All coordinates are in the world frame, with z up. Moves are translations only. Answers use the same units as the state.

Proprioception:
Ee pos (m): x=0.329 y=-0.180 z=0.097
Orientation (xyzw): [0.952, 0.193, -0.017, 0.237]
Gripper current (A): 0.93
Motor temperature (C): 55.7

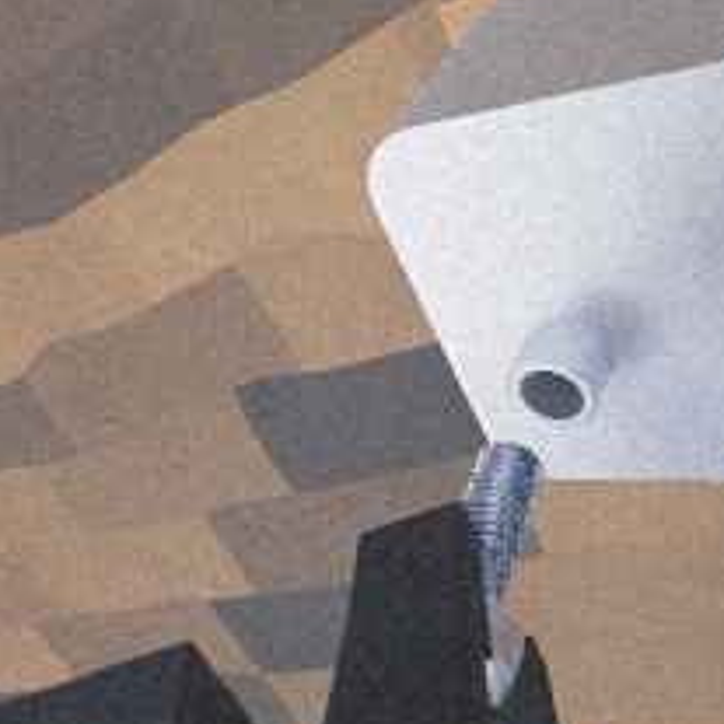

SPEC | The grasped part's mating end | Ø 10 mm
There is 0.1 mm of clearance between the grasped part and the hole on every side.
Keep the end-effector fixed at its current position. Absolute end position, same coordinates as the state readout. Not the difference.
x=0.329 y=-0.180 z=0.097
